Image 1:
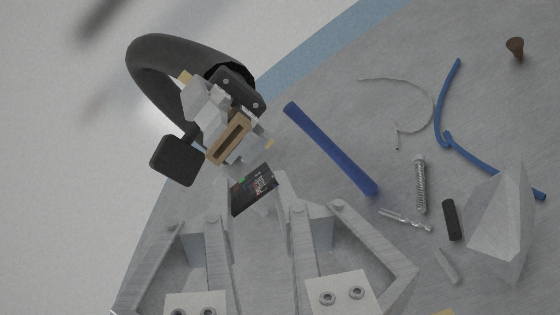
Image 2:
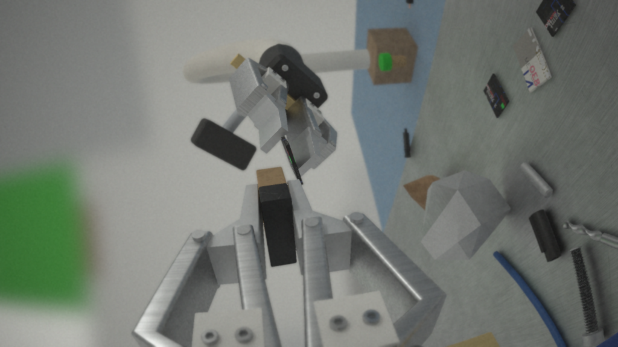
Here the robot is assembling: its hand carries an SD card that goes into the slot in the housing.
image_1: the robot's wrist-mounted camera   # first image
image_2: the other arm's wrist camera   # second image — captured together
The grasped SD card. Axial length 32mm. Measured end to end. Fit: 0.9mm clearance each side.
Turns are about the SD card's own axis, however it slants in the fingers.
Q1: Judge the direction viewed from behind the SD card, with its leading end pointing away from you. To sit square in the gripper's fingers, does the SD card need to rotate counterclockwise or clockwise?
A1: clockwise
